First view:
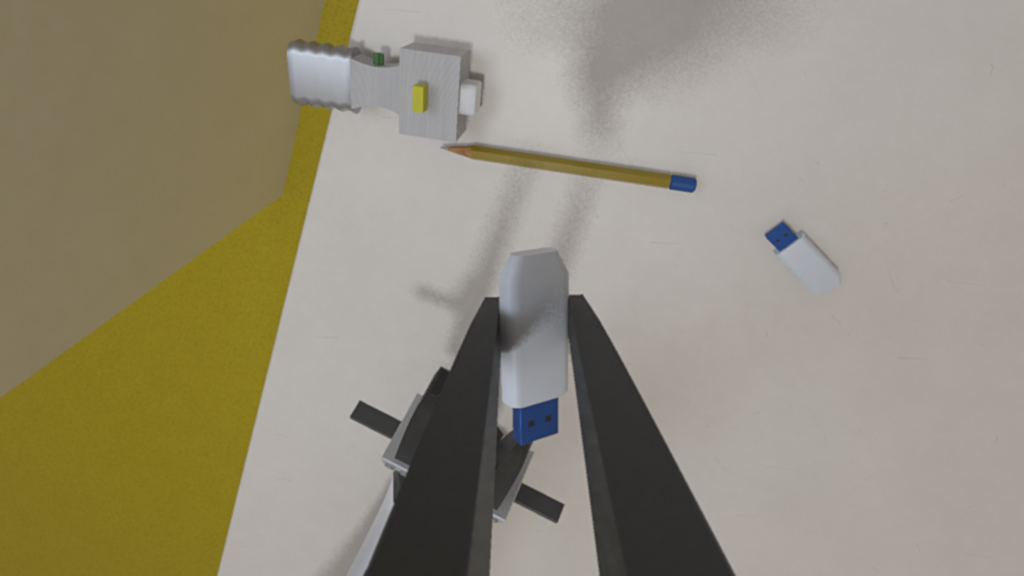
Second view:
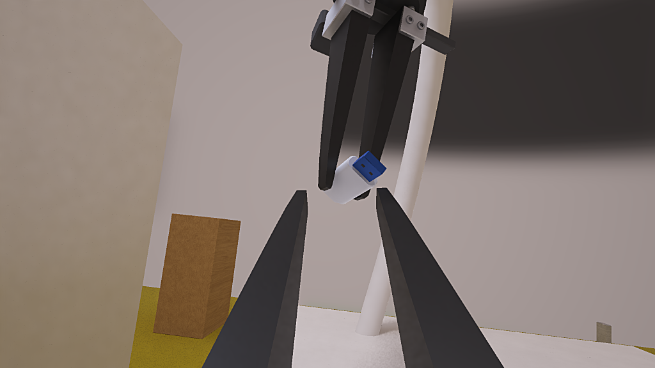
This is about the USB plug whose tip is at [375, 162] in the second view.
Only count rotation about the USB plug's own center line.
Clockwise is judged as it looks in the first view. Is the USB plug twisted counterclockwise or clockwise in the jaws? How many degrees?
Counterclockwise, 30°
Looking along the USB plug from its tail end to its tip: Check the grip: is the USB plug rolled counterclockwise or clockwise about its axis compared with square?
Counterclockwise
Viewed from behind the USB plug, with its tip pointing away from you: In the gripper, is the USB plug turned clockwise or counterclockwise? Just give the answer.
Counterclockwise
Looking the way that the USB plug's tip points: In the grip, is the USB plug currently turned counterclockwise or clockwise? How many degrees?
Counterclockwise, 30°
